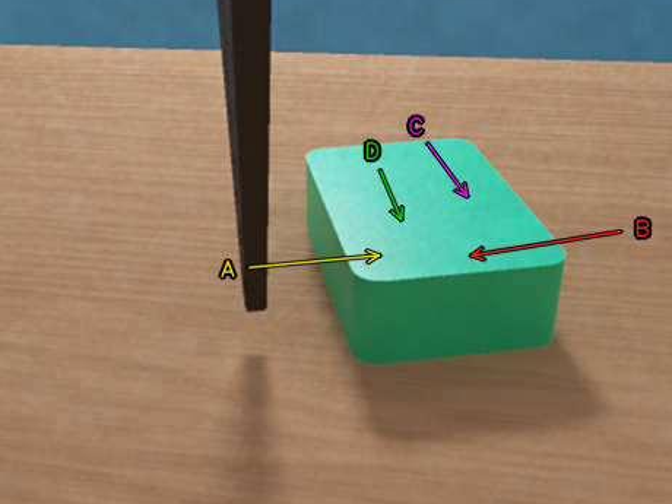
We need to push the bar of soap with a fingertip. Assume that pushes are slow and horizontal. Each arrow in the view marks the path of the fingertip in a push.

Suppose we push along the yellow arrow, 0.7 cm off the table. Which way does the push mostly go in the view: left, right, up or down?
right

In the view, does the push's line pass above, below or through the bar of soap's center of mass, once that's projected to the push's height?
Through it

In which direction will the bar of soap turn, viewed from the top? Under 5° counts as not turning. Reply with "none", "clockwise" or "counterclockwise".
none
